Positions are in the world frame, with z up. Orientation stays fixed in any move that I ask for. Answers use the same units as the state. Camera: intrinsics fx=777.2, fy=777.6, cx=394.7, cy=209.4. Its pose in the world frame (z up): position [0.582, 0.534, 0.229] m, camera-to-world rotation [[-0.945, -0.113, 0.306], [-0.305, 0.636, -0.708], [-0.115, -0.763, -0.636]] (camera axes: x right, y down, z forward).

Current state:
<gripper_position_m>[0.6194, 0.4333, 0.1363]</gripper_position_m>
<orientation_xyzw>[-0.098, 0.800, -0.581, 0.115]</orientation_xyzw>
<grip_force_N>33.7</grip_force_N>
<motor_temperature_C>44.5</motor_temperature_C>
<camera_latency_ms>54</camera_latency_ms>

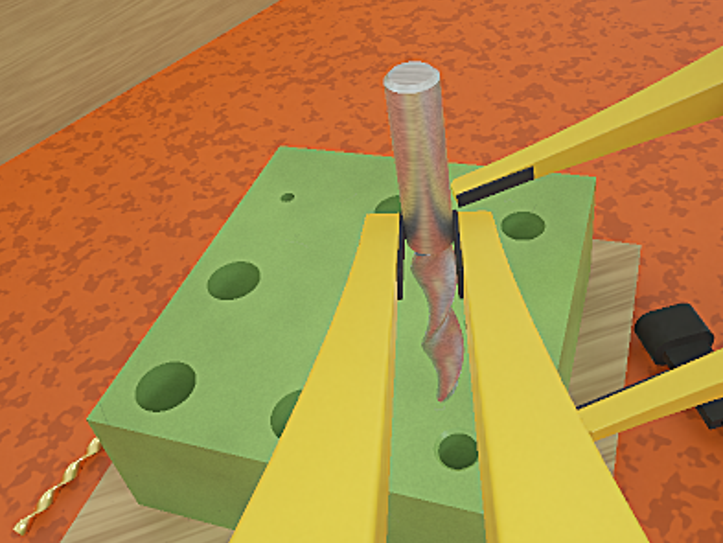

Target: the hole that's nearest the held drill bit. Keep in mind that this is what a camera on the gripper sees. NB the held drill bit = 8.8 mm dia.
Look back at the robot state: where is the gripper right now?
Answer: [0.6194, 0.4333, 0.1363]
